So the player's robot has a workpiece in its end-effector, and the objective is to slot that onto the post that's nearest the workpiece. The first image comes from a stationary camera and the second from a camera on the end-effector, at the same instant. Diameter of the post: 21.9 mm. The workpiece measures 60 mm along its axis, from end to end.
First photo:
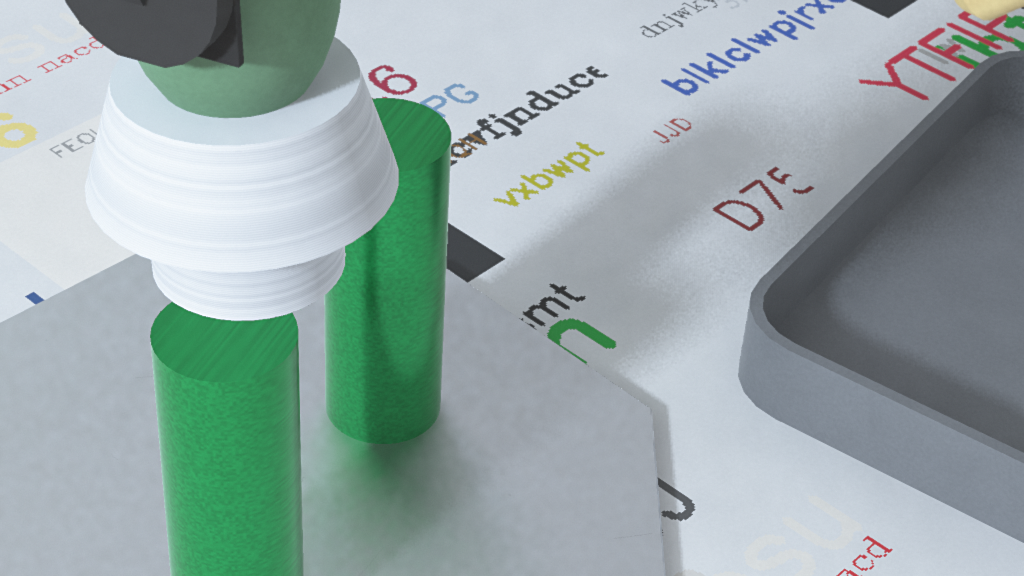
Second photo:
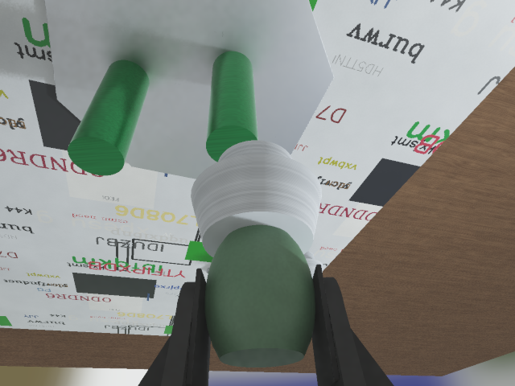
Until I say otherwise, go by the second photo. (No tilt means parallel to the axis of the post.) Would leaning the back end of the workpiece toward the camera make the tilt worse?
No
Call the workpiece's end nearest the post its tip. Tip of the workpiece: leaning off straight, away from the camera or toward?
Toward
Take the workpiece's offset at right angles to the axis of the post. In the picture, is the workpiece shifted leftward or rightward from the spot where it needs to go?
It's shifted rightward.
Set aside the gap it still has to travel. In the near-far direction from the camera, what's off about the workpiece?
It's too near the camera.
